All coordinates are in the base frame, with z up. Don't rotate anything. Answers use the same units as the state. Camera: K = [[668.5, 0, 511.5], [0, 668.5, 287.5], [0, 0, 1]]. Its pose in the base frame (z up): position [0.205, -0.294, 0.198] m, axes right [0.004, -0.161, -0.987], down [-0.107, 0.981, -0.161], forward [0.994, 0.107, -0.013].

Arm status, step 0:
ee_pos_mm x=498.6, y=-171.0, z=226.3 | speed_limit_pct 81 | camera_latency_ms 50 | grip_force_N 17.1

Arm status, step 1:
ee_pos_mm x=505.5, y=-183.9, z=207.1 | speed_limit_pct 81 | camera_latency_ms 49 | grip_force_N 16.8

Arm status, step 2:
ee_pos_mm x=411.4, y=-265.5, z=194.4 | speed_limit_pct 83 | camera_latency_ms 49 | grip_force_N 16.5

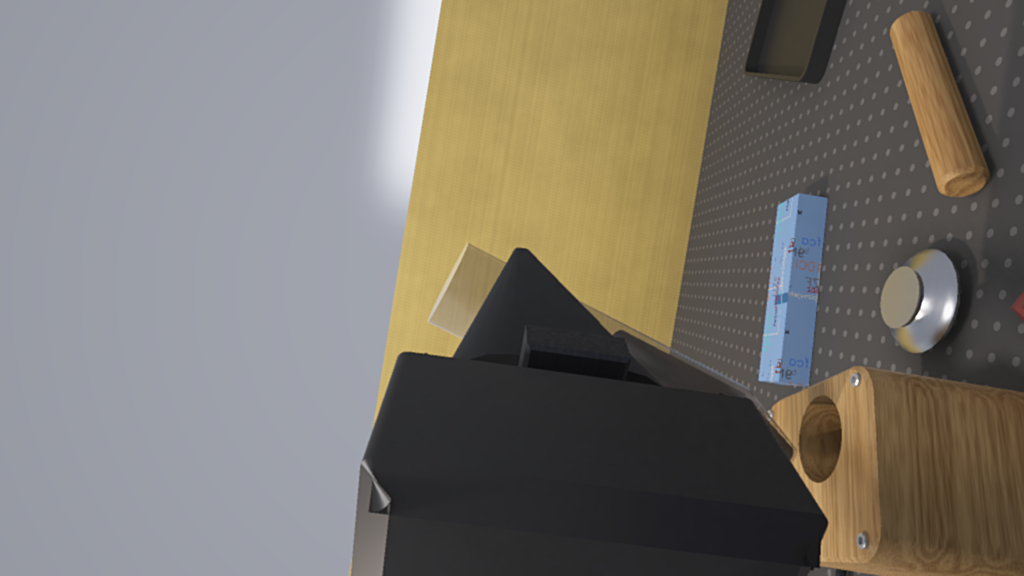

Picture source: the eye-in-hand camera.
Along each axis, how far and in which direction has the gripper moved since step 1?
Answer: x=-94.1, y=-81.6, z=-12.7

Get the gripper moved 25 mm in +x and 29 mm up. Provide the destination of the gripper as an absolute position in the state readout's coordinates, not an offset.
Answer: x=436.4, y=-265.5, z=223.4

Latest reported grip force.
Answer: 16.5 N
